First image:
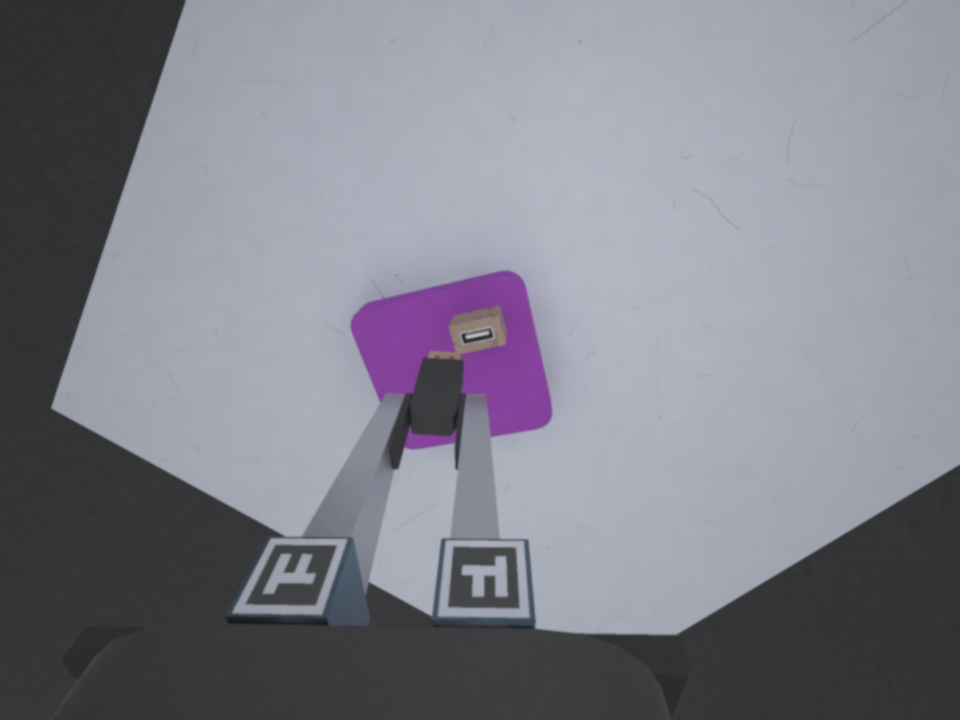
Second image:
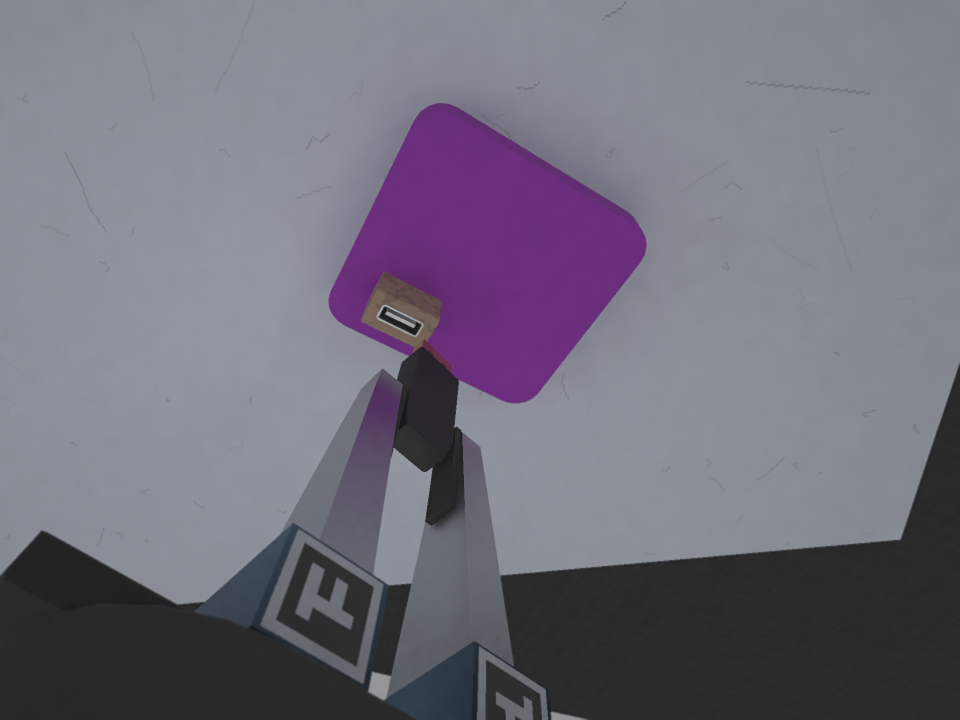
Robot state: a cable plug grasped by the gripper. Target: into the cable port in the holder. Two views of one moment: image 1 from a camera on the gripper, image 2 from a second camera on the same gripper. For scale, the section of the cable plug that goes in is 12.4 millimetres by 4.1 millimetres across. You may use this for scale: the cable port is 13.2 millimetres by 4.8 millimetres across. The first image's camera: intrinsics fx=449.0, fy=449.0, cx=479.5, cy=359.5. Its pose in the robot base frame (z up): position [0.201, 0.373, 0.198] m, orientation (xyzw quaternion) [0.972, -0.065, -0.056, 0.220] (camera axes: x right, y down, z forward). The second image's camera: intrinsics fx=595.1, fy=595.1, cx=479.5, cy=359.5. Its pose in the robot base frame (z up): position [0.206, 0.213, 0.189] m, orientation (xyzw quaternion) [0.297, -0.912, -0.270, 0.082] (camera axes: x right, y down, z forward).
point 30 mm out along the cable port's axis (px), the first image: (470, 368)
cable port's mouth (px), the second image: (400, 321)
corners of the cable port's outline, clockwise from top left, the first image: (460, 333), (491, 327), (493, 337), (463, 344)
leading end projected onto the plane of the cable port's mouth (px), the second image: (436, 335)
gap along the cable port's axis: 12 mm
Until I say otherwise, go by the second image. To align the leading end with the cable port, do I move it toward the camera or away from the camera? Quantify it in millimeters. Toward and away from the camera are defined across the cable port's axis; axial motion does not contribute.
toward, 3 mm
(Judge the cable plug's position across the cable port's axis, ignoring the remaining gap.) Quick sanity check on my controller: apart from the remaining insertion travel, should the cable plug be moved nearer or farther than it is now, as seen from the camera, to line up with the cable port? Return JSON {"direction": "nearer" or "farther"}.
{"direction": "nearer"}
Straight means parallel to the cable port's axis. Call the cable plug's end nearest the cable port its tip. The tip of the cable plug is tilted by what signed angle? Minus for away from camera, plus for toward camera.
-4.0°
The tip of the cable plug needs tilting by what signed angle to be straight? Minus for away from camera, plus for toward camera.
+4.0°
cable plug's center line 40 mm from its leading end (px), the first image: (434, 414)
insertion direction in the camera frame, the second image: [0.01, -0.54, 0.84]
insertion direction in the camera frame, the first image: [0.08, -0.44, 0.90]
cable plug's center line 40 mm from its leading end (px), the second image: (418, 433)
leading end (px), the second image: (433, 356)
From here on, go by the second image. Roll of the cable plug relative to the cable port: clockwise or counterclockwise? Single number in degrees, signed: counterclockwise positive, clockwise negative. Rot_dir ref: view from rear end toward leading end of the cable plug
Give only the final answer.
-17.6
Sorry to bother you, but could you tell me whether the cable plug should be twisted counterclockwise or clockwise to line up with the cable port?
Counterclockwise
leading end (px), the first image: (445, 356)
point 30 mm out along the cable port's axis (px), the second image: (386, 374)
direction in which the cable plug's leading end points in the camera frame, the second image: [0.02, -0.48, 0.88]
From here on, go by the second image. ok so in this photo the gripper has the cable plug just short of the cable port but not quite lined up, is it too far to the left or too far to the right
too far to the right
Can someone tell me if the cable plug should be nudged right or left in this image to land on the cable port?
It should be nudged left.
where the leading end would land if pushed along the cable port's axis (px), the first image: (449, 343)
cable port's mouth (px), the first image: (477, 335)
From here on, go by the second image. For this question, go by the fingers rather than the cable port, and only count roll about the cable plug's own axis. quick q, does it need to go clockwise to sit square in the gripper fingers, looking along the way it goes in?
no
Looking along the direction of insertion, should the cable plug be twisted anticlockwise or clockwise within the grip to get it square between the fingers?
anticlockwise
